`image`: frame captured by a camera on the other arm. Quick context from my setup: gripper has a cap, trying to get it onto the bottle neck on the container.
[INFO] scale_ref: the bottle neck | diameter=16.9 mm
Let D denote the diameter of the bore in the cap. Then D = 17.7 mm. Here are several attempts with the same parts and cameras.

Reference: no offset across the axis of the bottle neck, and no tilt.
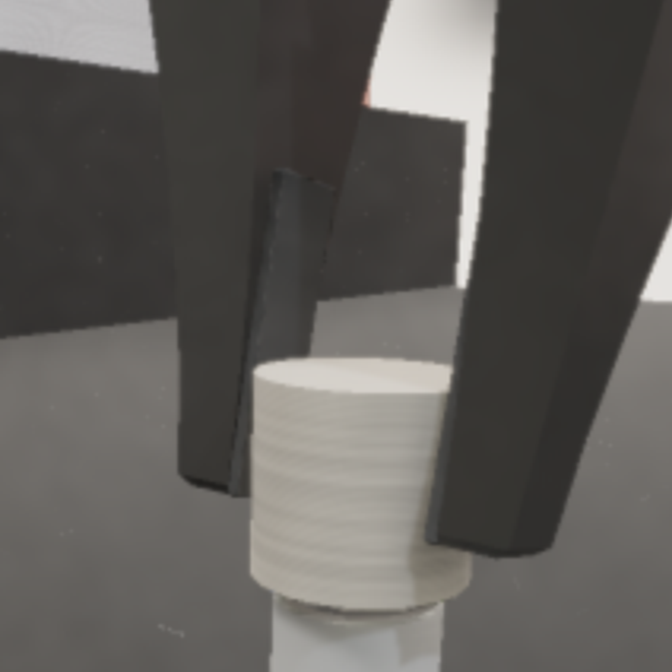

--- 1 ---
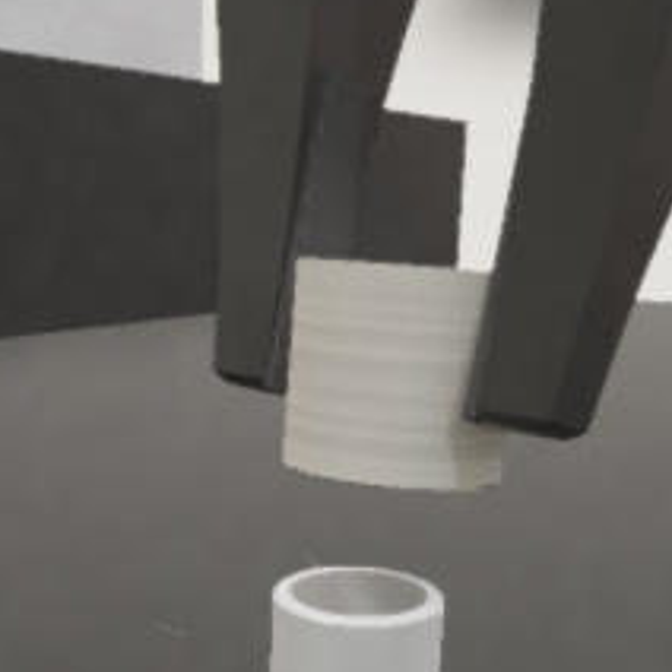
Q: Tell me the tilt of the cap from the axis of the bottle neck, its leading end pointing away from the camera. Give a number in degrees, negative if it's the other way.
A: -4

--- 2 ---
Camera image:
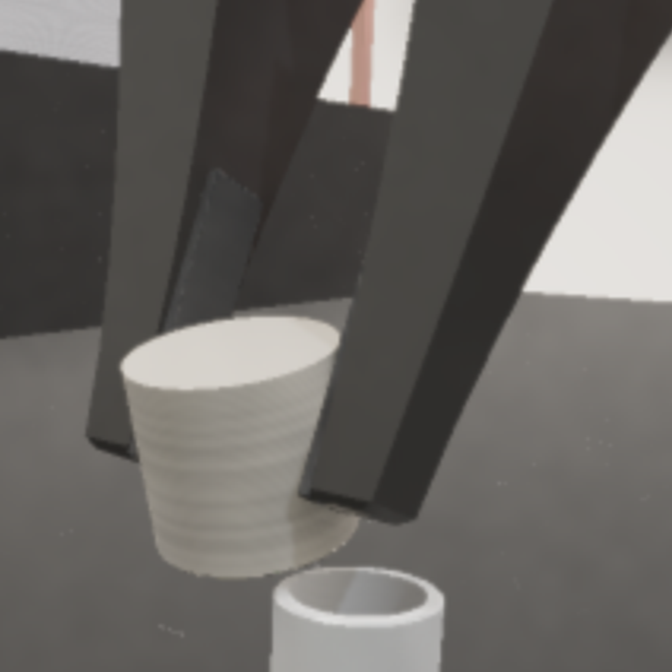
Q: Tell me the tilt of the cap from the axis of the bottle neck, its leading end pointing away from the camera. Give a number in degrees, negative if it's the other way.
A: +10

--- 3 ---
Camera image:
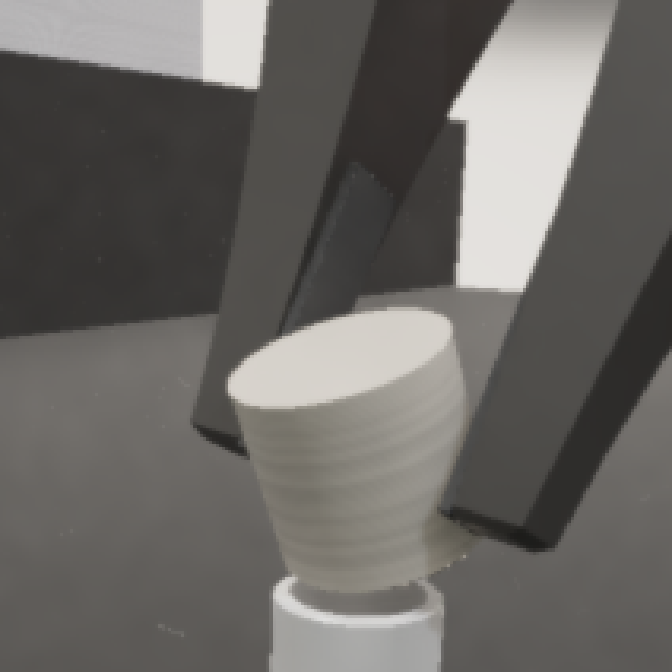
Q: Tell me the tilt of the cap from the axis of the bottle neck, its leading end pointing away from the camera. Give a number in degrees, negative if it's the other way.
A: +13

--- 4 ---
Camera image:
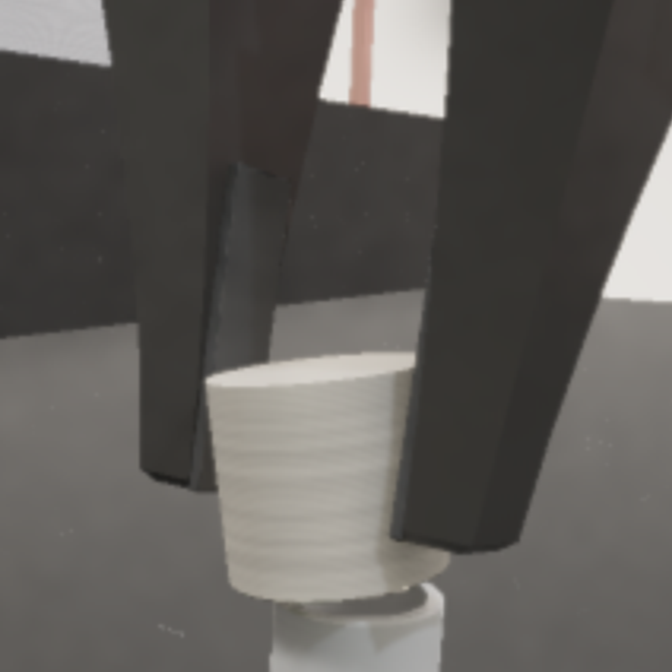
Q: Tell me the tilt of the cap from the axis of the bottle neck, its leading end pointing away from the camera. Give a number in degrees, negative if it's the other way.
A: -2

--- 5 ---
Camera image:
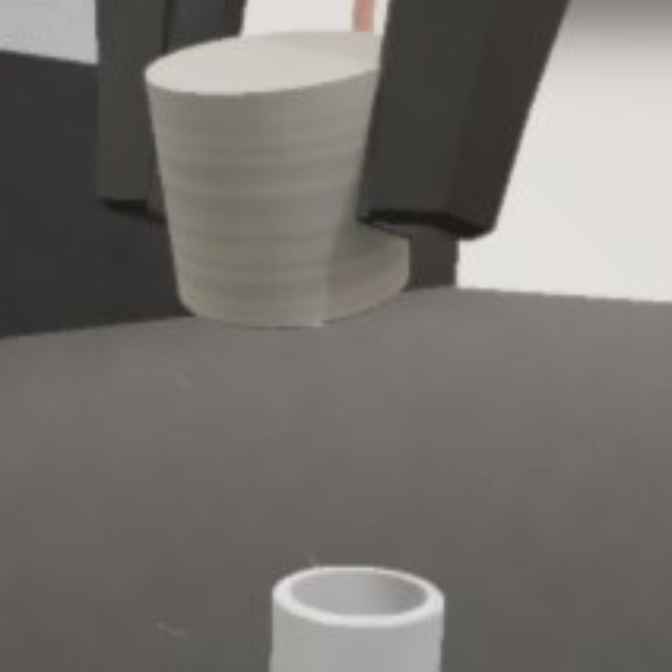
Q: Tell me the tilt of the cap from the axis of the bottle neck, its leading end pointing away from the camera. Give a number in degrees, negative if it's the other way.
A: +18

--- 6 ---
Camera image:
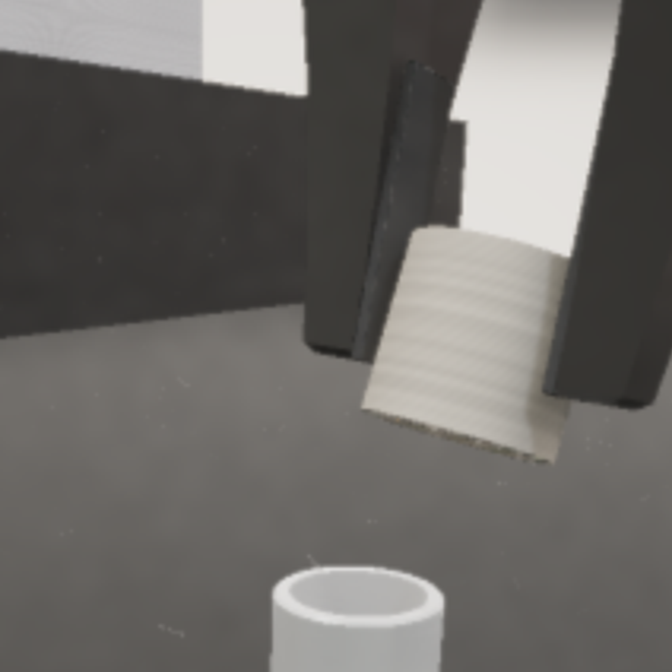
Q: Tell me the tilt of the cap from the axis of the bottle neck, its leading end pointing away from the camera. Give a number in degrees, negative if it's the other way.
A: -13

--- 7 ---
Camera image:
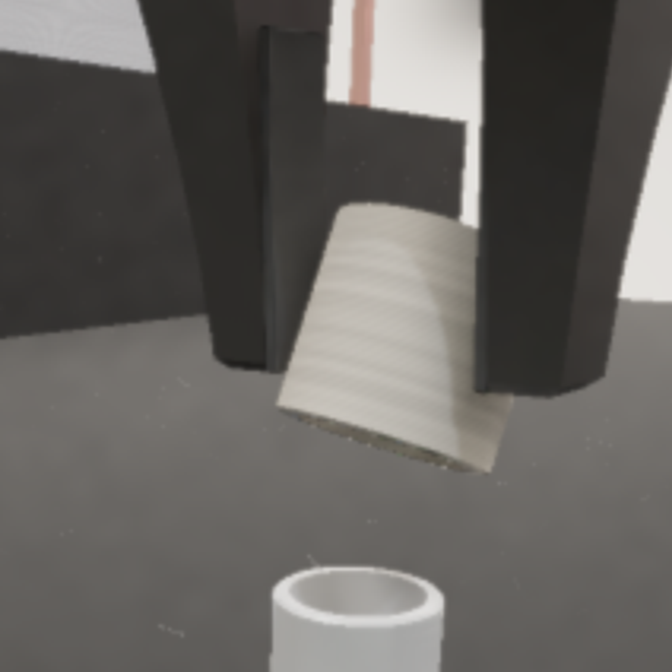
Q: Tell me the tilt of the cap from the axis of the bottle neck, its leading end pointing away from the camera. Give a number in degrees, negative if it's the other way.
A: -15
